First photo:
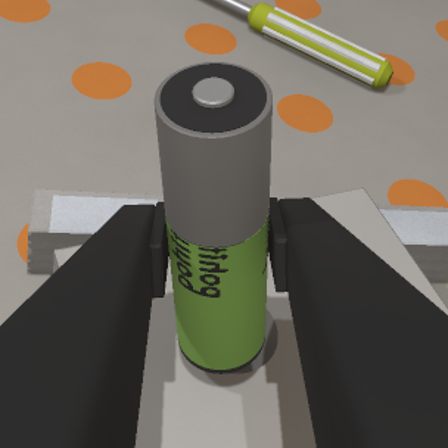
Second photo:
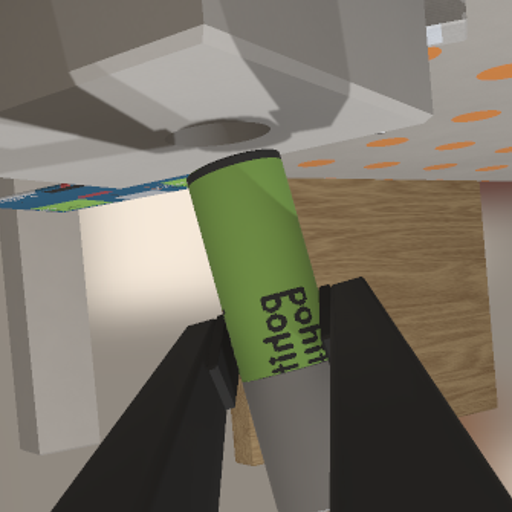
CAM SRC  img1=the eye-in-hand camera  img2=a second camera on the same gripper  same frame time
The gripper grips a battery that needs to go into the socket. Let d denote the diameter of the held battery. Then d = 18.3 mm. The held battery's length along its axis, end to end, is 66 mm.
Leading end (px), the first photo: (221,334)

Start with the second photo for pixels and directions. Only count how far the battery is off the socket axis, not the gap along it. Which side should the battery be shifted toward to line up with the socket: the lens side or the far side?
the far side

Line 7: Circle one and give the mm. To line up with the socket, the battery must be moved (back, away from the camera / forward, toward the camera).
Back, away from the camera, 6.8 mm
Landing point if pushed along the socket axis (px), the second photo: (228,126)
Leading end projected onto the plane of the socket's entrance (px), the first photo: (215,354)
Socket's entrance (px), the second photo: (217,135)

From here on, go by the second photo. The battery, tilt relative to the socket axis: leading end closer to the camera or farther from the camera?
Farther

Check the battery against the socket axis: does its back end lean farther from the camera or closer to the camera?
Closer

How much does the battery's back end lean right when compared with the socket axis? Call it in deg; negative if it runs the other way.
10

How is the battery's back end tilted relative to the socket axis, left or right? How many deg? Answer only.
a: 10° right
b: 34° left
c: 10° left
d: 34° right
a
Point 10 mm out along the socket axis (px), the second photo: (221,185)
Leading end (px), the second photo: (232,165)
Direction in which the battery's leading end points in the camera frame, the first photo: [0.00, 0.77, 0.64]
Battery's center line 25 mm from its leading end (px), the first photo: (219,259)
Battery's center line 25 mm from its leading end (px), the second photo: (267,292)

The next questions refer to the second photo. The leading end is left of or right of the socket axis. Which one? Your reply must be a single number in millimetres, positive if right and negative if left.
2.3

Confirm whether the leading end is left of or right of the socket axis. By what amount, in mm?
2.3 mm right
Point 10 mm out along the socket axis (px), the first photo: (240,303)
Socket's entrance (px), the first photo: (232,330)
